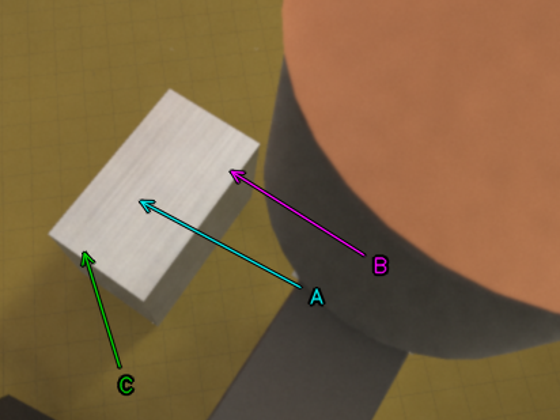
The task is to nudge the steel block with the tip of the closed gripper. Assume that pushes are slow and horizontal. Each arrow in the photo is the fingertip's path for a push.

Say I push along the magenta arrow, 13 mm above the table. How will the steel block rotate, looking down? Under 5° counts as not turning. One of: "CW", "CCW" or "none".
CCW
